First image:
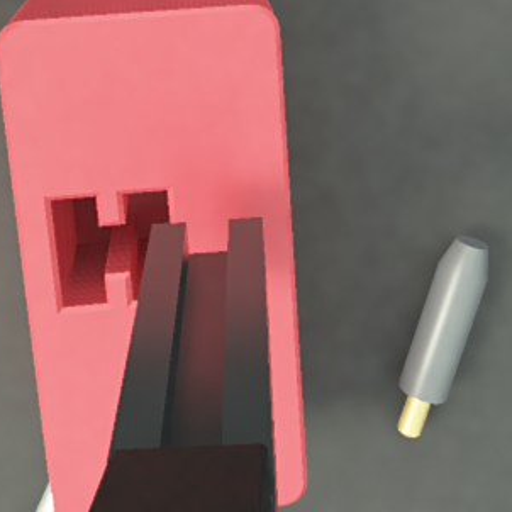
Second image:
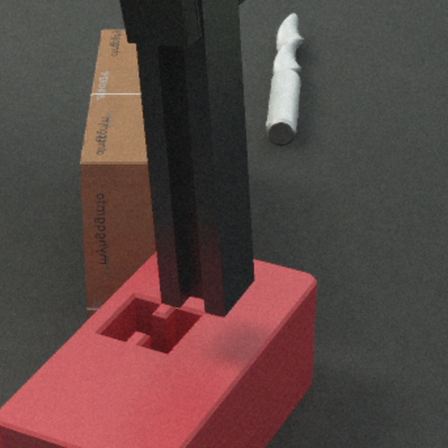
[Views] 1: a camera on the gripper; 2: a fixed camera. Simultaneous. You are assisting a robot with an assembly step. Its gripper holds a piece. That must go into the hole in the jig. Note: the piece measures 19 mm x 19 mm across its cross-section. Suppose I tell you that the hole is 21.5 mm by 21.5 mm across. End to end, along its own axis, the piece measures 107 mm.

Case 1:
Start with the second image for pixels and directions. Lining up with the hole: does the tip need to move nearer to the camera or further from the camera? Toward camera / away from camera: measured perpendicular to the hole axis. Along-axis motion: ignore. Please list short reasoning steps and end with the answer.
The second image: tip at x=208, y=295, hole at x=150, y=322
The first image: tip at x=211, y=267, hole at x=114, y=251
Let g be the gap along the axis, d the offset away from the second image's camera, and s the offset to the right in the second image
s ≈ 16.0 mm
In the second image it looks 7.0 mm out along the axis: 0.83 g + 0.56 d - 0.01 s = 7.0
In the first image it looks 0.9 mm out along the axis: 0.37 g - 0.71 d - 0.6 s = 0.9
Solving: g = 13.8 mm, d = -7.6 mm
Answer: Further

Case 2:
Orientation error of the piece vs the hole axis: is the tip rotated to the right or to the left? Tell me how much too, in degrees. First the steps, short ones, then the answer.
Tip at x=208, y=295
50 mm back along its center line: x=195, y=131
If it were straight, that would be at x=209, y=130
The difference has a component of 13.2 px to the left
At about 3.93 px/mm, that's 13.2 / 3.93 = 3.4 mm
Its back end leans asin(3.4 / 50) = 4° that way, so its tip points to the right
Answer: Right, 4 deg
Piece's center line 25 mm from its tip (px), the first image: x=207, y=335
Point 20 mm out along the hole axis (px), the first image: x=108, y=294
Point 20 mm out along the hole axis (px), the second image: x=149, y=261
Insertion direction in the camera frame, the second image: [0.03, 0.85, 0.53]
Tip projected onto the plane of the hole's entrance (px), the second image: x=208, y=337
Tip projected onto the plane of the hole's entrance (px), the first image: x=209, y=239
